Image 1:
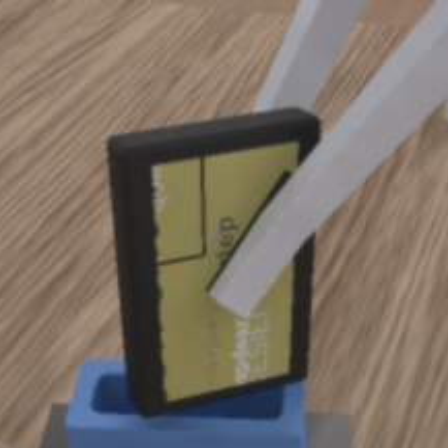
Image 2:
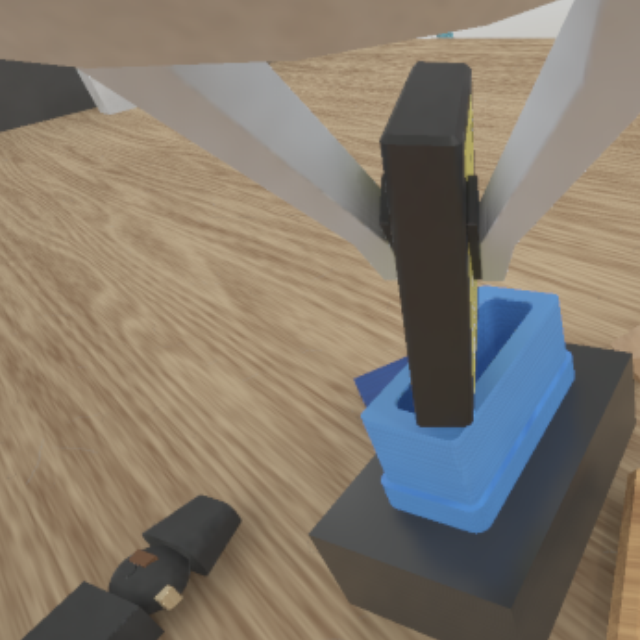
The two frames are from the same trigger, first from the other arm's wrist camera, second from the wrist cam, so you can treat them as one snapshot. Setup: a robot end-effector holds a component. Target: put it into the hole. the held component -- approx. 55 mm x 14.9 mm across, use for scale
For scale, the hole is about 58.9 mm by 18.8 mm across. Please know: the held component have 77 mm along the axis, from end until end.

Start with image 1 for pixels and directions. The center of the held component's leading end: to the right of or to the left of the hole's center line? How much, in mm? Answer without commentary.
9.6 mm right
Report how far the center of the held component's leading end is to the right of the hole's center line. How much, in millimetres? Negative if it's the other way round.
9.6
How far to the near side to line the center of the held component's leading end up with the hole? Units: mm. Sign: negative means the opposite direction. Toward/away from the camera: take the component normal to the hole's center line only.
-1.3
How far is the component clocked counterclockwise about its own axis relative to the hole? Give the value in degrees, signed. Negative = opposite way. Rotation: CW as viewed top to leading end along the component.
27
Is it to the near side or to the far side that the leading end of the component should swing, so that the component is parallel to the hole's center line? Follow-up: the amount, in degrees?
11 degrees to the far side
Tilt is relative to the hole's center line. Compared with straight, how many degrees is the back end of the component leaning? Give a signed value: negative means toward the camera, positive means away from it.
+11°
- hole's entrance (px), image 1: [187, 395]
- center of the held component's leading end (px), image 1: [218, 390]
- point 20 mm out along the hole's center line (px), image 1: [185, 343]
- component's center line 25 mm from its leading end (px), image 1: [217, 314]
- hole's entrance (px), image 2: [470, 349]
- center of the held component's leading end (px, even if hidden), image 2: [451, 360]
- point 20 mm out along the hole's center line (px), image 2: [456, 295]
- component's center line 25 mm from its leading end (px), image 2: [446, 291]
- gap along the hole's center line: 2.8 mm
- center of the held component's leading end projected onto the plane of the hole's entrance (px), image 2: [453, 368]
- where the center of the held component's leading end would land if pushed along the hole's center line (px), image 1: [218, 397]
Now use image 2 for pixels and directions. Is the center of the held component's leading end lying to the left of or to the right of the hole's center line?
left
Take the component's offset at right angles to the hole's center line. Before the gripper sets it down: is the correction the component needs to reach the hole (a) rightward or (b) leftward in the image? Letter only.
a
